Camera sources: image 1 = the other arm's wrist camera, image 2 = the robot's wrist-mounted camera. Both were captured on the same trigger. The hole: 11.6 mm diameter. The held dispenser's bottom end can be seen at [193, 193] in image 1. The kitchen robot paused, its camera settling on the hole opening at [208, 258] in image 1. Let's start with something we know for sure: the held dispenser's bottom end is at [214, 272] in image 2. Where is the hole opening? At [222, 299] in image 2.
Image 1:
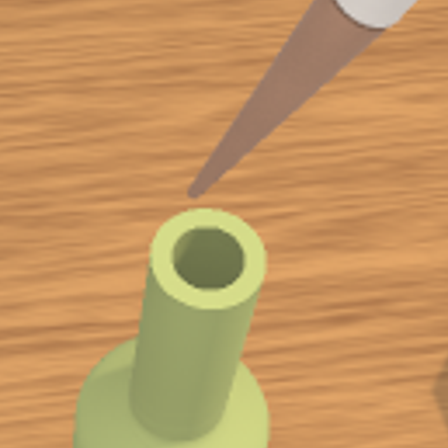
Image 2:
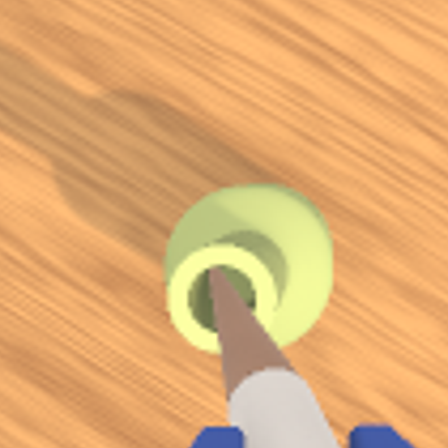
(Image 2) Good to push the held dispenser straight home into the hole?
Not yet. Tilt the held dispenser's back end 13° left and 13° up in the image, pivoting on its tip. Move the held dispenser 5 mm down in the image. Then guide it straight in.
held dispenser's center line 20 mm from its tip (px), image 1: [252, 124]
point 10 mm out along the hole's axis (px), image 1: [215, 224]
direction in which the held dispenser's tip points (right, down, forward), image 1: [-0.38, 0.42, 0.82]
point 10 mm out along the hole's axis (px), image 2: [216, 306]
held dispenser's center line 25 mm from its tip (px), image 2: [238, 329]
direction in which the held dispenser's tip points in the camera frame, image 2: [-0.10, -0.27, 0.96]
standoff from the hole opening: 12 mm
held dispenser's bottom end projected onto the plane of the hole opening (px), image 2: [222, 266]
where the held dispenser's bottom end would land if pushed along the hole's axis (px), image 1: [185, 234]
